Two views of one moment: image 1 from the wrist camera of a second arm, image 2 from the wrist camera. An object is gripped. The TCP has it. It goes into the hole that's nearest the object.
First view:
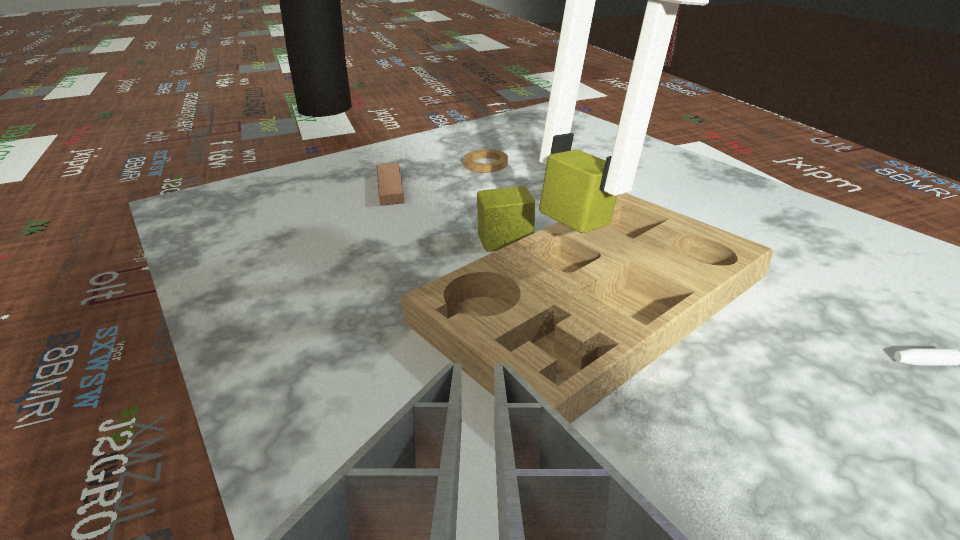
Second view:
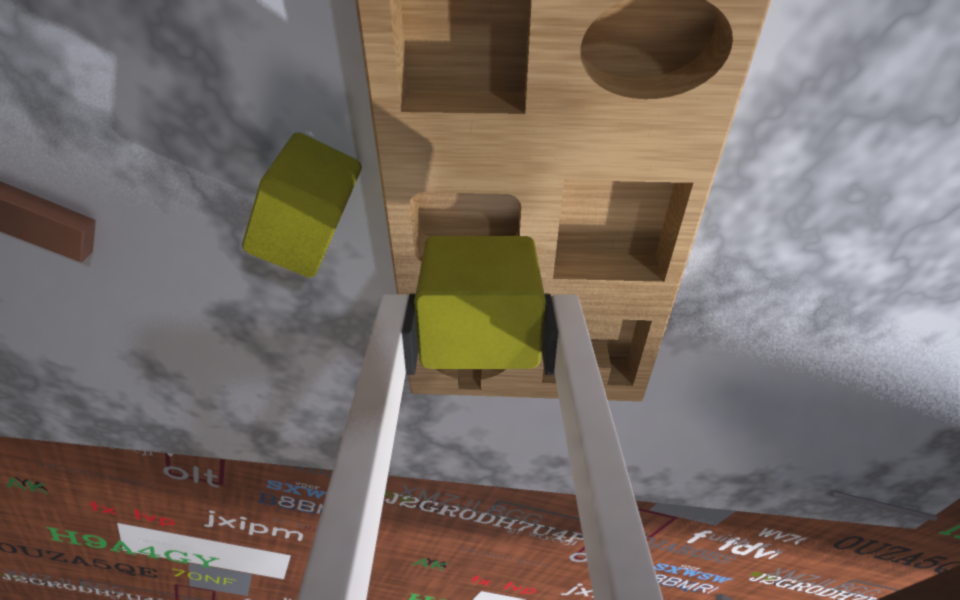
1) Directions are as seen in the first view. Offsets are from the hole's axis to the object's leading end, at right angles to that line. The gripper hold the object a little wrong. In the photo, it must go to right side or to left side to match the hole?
Left side
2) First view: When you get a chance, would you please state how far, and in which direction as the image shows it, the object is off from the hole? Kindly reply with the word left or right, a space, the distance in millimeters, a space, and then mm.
right 5.4 mm
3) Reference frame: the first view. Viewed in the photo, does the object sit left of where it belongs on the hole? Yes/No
No
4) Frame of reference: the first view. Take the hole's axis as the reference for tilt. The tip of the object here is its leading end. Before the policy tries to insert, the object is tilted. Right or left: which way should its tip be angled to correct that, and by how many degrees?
Right, 7 degrees
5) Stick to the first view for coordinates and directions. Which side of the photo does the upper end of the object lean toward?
The right.
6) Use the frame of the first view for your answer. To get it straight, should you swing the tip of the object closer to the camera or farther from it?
farther
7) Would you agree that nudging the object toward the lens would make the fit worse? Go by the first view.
Yes
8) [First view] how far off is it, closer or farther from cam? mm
closer, 2.9 mm
